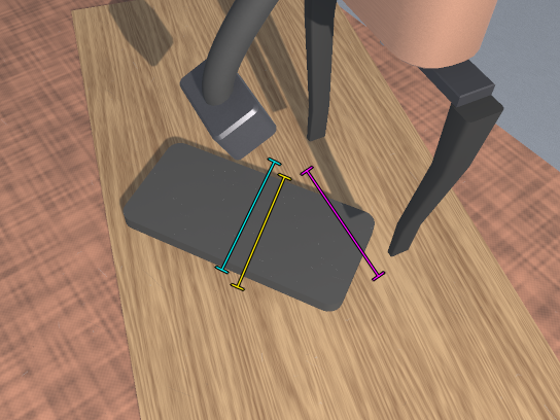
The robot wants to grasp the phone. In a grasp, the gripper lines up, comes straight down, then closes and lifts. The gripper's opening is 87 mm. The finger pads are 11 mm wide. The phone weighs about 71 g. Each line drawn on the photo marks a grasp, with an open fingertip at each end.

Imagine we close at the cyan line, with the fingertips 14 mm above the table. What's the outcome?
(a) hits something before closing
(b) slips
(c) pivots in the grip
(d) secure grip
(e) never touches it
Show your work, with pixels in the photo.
Open fingertips: (221, 269) and (274, 161)
Way in: clear.
Between the pads: nothing. They close 5 mm short of it.
Answer: e
